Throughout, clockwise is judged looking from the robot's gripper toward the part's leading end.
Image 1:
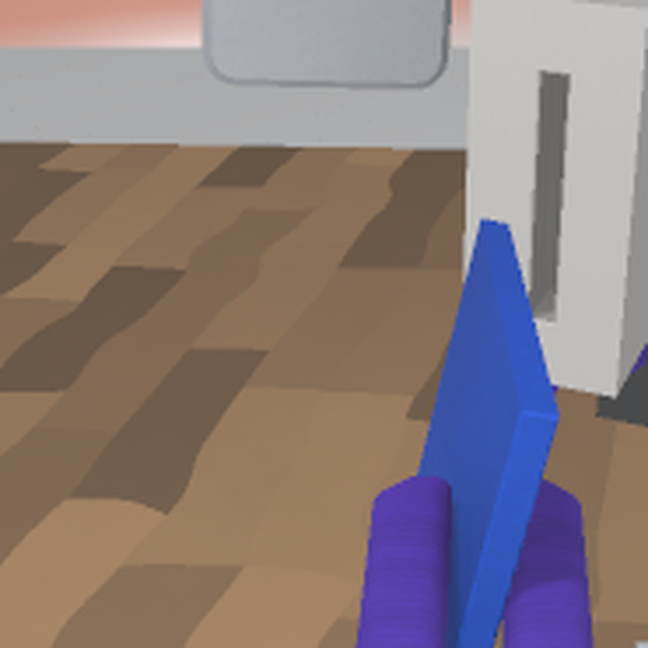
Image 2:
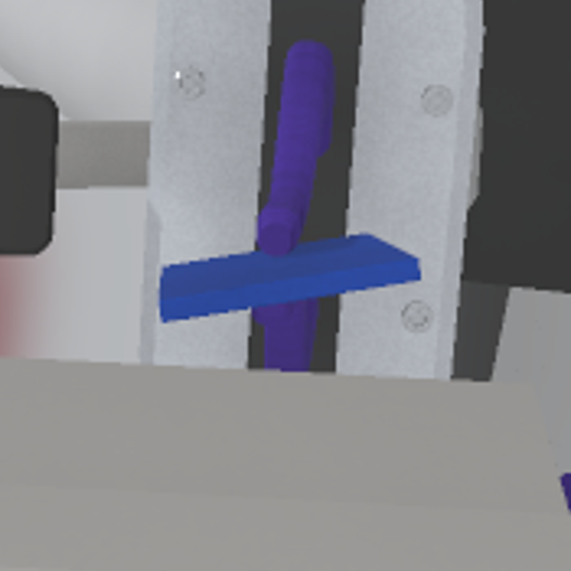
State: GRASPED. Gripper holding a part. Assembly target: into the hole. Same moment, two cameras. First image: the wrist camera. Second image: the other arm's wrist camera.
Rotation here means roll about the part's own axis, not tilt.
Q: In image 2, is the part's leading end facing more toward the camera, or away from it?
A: Toward

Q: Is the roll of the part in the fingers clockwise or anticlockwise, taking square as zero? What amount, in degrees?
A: 13° clockwise

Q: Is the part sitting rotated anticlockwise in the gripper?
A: No
